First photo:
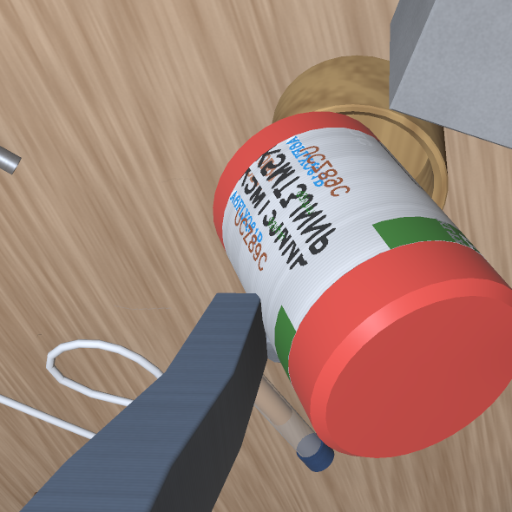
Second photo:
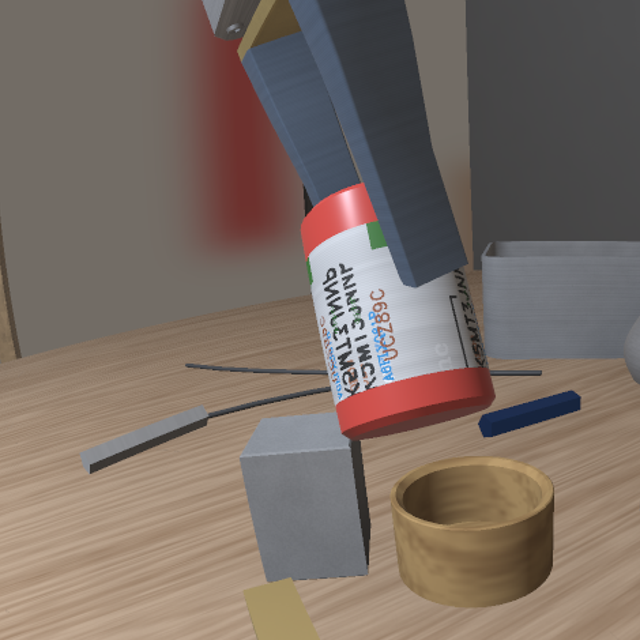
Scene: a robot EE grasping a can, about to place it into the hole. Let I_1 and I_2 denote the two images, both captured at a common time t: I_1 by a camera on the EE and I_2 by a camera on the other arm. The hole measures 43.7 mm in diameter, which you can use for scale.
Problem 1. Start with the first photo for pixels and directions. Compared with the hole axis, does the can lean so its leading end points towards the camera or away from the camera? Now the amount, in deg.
Away, 4°
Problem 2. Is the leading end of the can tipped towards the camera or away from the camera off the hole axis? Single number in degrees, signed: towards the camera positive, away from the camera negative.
-4
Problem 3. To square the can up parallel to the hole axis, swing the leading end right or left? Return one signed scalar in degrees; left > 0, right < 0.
-26
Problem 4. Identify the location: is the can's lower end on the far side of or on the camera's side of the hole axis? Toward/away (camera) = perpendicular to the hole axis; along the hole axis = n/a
Camera's side
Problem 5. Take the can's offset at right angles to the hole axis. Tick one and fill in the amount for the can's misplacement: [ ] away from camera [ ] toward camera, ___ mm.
Toward camera, 17.8 mm
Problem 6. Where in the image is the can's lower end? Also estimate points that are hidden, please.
(300, 193)
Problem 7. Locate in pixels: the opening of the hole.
(353, 190)
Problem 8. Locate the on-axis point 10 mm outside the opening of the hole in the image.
(351, 212)
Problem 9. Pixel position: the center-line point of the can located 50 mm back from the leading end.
(397, 336)
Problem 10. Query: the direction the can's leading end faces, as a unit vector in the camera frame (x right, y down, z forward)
[-0.37, -0.63, 0.68]
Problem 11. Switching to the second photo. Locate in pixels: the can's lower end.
(420, 423)
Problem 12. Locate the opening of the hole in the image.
(471, 488)
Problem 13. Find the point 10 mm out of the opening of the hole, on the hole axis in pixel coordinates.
(470, 458)
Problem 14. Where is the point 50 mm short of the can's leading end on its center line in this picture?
(381, 249)
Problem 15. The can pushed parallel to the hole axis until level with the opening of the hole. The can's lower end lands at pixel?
(428, 517)
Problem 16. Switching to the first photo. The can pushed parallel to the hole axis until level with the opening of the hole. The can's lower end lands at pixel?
(310, 127)
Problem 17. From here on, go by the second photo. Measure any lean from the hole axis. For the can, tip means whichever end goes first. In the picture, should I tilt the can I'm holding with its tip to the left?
Yes
